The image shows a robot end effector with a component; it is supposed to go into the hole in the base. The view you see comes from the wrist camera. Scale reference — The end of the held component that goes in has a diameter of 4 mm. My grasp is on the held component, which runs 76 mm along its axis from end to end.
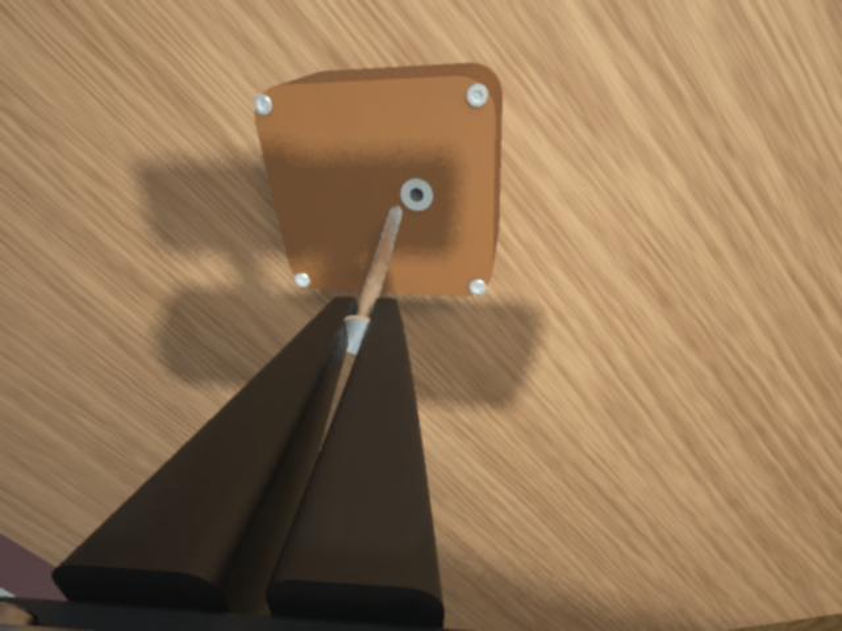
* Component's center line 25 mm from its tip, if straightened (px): (377, 236)
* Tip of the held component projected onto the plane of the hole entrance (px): (405, 194)

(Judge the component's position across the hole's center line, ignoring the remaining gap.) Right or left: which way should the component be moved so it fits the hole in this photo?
right

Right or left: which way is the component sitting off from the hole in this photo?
left
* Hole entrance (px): (416, 195)
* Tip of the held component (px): (398, 206)
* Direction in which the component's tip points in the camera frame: [0.07, -0.53, 0.85]
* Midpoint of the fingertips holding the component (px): (366, 306)

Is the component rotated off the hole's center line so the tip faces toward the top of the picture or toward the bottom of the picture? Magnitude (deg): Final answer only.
1.0 deg down
